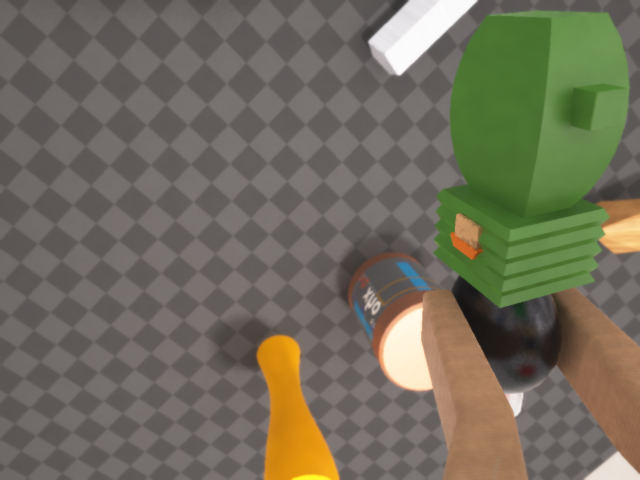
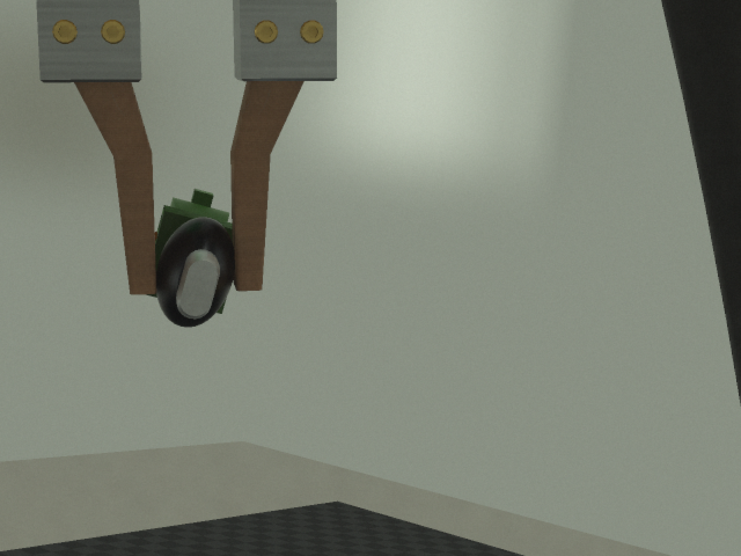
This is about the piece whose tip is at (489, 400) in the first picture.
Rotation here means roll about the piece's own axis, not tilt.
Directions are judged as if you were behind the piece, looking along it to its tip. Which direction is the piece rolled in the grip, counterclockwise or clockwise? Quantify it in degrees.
16.7° counterclockwise

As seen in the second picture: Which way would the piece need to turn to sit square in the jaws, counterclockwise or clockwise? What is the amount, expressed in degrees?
16.7° counterclockwise

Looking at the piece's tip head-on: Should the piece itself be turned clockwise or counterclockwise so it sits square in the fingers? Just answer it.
counterclockwise
